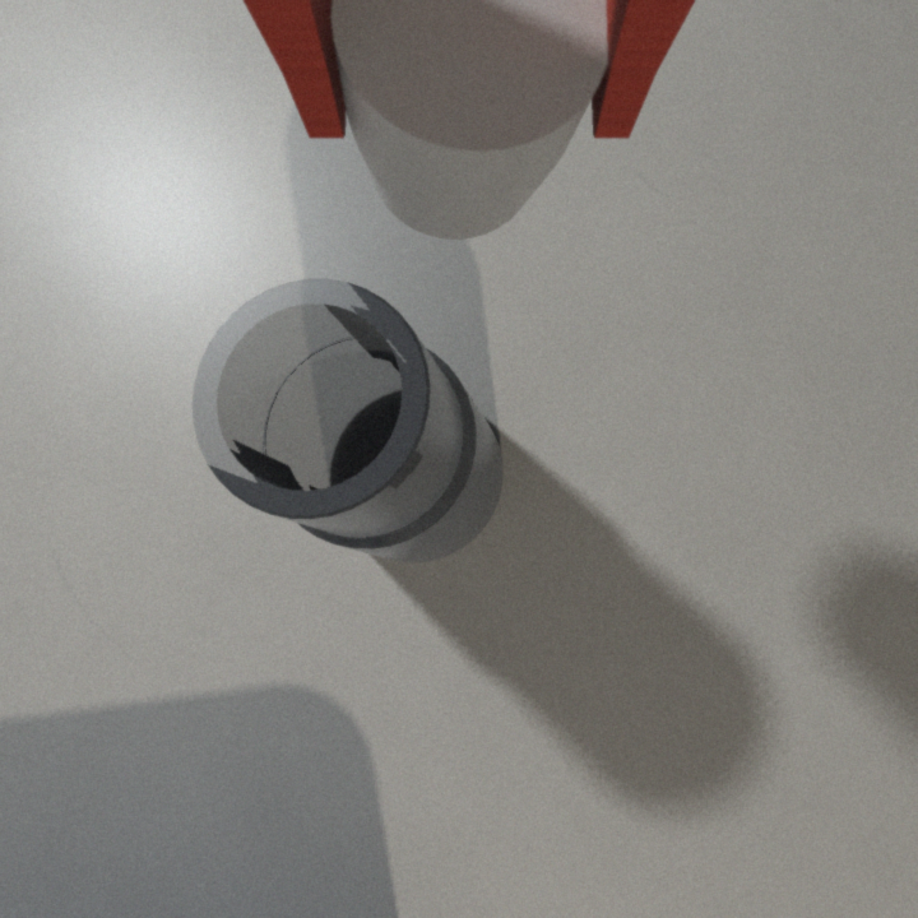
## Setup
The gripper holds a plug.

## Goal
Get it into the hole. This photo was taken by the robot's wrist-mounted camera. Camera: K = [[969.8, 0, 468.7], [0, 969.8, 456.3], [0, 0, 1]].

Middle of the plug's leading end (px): [452, 160]
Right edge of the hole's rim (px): [401, 392]
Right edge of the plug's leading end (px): [535, 163]
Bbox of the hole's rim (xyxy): [216, 303, 401, 490]
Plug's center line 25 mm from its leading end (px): [473, 22]
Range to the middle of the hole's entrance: 12.0 cm
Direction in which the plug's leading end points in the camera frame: [-0.09, 0.17, 0.98]
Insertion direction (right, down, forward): [0.15, 0.16, 0.98]
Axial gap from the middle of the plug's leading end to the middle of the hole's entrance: 12.7 mm
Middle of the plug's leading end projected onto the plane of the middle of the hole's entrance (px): [469, 208]
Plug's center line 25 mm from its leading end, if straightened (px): [405, 24]
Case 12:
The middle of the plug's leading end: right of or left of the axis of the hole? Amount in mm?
Right, 19.9 mm
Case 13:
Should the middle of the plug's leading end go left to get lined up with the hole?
Yes
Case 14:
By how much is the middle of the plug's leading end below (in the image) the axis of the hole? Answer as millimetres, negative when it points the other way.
-23.0
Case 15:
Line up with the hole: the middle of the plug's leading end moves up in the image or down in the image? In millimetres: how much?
Down, 23.0 mm
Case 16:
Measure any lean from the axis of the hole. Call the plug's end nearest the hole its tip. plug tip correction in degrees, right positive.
13.3
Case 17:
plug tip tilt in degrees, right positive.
-13.3
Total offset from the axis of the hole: 30.4 mm
